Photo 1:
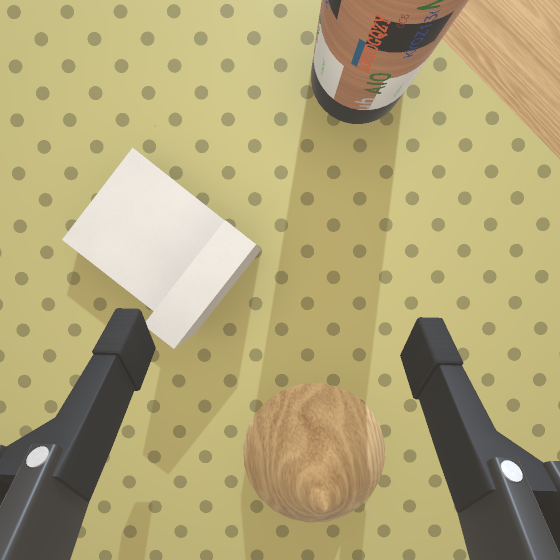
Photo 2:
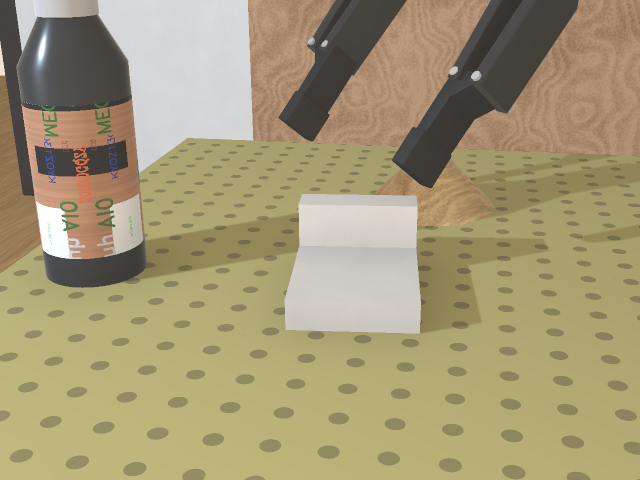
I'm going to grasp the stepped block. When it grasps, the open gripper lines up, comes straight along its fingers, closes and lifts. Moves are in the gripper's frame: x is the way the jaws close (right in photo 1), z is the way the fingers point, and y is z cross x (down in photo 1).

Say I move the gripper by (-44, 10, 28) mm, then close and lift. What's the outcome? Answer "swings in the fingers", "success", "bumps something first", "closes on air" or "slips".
success

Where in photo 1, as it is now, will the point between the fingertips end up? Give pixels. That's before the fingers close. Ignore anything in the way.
(186, 298)

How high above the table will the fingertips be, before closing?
23 mm

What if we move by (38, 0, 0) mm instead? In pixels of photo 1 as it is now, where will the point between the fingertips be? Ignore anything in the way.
(378, 336)

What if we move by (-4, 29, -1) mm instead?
(269, 376)

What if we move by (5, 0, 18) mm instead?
(292, 300)

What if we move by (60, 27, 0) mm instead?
(414, 376)

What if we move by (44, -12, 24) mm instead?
(385, 271)
